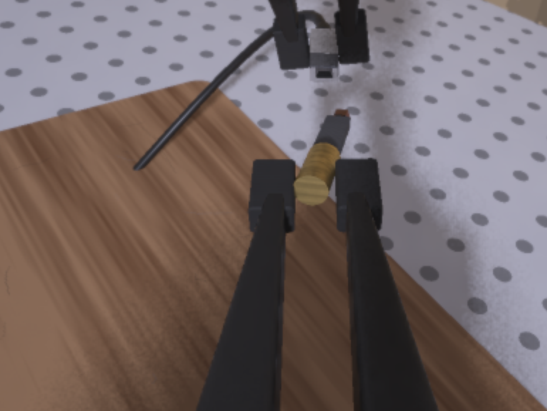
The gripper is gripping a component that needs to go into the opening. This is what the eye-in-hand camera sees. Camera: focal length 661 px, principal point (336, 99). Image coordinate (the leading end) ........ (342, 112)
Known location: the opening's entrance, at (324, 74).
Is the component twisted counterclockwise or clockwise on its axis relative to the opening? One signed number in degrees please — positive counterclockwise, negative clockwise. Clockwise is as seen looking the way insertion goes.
+2
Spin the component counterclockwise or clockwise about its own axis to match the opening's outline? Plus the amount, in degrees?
clockwise, 2°
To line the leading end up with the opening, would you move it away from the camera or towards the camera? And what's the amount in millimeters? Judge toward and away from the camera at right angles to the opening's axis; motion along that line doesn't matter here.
towards, 3.7 mm
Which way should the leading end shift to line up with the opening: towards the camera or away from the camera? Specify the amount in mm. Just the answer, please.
towards, 3.7 mm
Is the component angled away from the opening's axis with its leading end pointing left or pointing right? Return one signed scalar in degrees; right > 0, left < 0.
+10
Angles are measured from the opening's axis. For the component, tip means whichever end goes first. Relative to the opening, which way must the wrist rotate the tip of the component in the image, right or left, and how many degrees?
Left, 10 degrees
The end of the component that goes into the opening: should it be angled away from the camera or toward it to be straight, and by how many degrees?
Toward the camera, 17°
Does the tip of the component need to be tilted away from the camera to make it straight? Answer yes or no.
no
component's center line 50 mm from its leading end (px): (311, 187)
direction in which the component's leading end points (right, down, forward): [0.16, -0.35, 0.92]
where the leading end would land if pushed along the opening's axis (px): (340, 82)
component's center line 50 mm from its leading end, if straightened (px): (349, 234)
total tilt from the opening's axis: 20°
